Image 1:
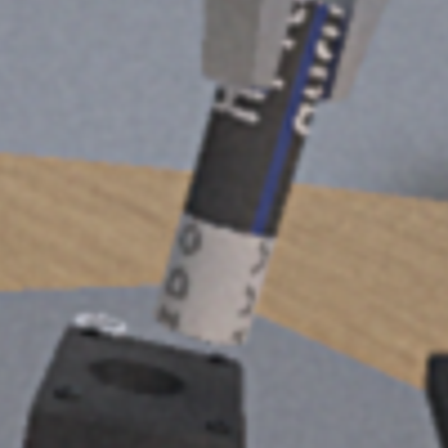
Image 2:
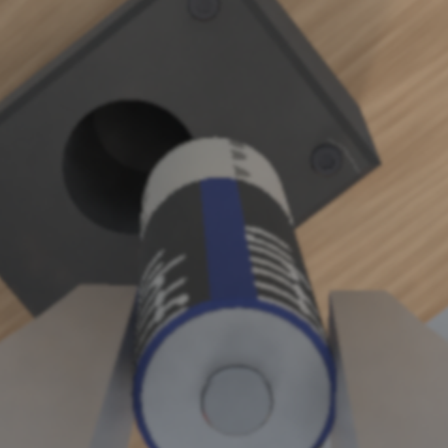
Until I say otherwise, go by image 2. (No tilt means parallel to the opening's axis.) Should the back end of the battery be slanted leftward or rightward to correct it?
It should be slanted leftward.

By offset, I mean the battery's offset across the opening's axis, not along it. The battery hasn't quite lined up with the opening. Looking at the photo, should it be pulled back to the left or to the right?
It should be pulled back to the left.

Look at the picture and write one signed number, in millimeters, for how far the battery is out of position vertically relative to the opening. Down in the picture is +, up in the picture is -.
+3.1 mm

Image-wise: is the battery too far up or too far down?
Too far down
